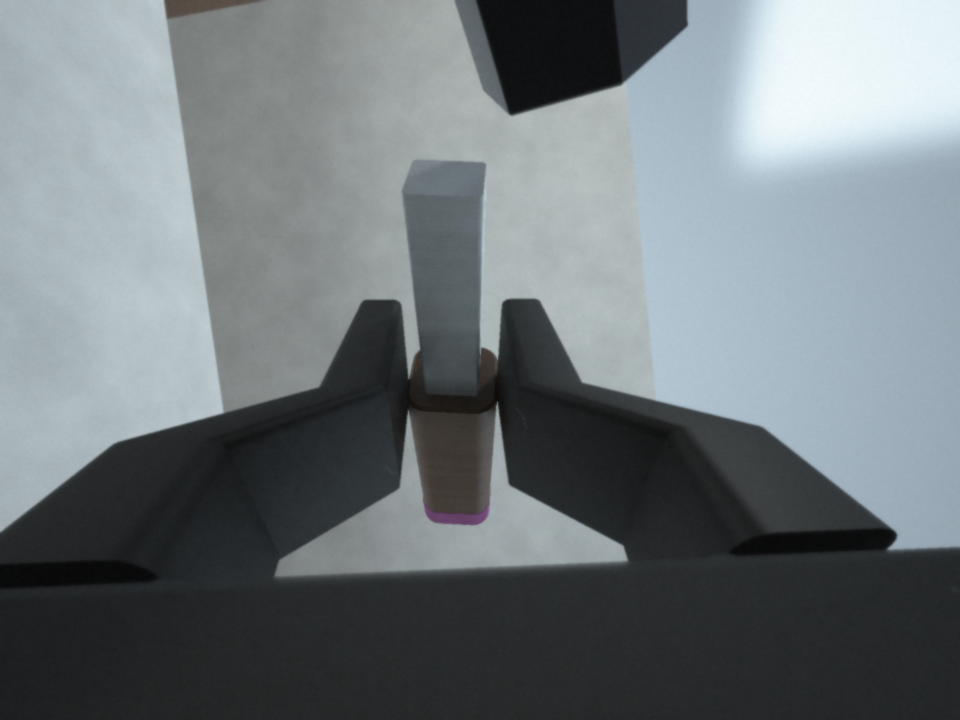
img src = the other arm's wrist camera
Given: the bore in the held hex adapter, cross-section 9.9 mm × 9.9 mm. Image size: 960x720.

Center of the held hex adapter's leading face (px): (575, 64)
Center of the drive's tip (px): (446, 177)
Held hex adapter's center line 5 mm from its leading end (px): (567, 13)
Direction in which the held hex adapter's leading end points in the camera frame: [0.34, 0.62, 0.70]
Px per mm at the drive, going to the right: 8.2
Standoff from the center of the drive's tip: 10 mm
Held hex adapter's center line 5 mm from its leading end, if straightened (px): (584, 10)
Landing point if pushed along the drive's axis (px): (562, 153)
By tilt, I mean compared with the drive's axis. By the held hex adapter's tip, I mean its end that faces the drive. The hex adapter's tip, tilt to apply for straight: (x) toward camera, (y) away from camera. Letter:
x
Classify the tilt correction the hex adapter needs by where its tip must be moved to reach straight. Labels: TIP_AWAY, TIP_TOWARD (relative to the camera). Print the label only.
TIP_TOWARD
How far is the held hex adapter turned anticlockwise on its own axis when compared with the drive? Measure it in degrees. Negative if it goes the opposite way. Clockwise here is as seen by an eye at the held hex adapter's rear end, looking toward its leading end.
-13.1
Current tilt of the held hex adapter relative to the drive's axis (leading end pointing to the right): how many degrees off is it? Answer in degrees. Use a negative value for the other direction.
+21.1
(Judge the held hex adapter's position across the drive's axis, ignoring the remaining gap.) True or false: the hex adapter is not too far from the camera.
False
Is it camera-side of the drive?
No.
